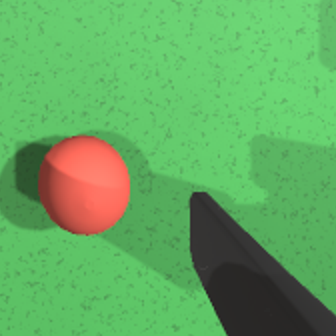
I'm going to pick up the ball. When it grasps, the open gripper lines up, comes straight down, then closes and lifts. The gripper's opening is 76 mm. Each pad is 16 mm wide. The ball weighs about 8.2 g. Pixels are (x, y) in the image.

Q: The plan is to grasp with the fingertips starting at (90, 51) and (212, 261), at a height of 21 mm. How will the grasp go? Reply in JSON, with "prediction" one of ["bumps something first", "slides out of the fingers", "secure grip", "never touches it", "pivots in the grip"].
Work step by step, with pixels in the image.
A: Way in: clear.
Between the pads: nothing. They close 2 mm to the side of it.
Answer: {"prediction": "never touches it"}
